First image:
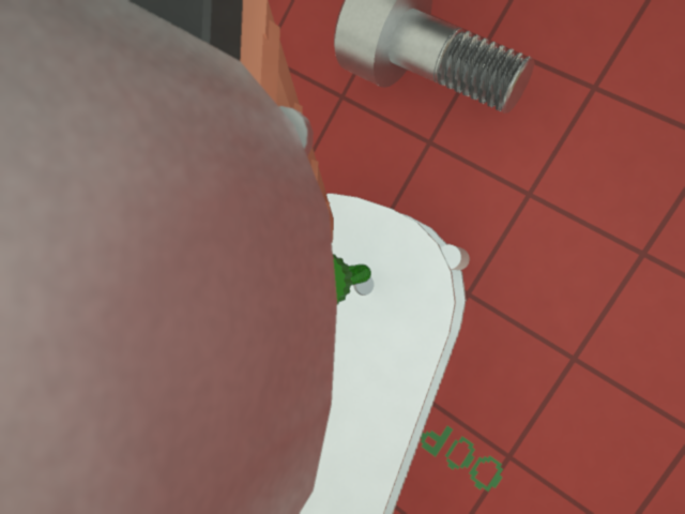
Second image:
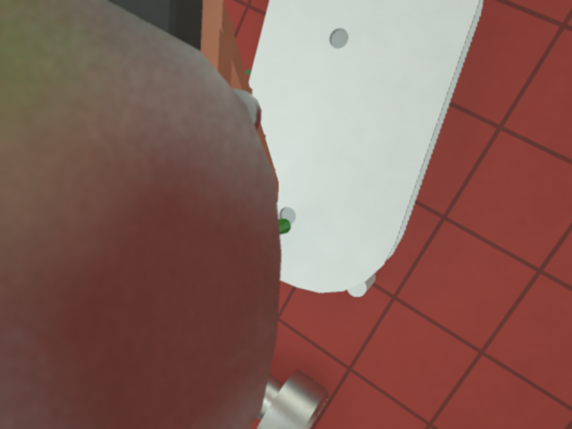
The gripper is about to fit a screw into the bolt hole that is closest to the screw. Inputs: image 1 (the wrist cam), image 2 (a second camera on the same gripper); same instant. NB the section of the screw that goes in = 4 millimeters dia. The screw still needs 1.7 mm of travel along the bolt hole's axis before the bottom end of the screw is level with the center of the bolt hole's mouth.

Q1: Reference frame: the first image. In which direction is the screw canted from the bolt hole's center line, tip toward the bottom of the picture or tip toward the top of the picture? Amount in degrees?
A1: up, 4°
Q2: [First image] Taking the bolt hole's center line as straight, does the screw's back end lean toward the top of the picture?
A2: no
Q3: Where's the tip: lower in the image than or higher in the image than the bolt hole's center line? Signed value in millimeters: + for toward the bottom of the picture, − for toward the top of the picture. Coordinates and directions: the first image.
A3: -2.4
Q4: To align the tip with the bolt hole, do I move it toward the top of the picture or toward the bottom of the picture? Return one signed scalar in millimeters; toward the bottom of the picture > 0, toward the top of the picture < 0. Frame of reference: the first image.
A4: 2.4
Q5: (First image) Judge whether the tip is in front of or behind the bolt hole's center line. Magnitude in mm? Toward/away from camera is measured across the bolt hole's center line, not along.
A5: in front, 0.4 mm
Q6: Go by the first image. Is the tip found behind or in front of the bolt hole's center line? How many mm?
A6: in front, 0.4 mm
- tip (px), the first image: [362, 273]
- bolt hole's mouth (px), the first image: [363, 284]
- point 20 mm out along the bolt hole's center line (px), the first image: [327, 285]
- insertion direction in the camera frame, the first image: [0.36, 0.04, 0.93]
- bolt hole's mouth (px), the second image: [287, 215]
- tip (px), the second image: [284, 226]
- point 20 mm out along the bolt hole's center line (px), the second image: [253, 226]
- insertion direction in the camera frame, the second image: [0.38, -0.11, 0.92]
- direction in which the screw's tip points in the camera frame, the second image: [0.37, -0.04, 0.93]
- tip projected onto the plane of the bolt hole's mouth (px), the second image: [286, 225]
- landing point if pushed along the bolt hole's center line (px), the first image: [365, 273]
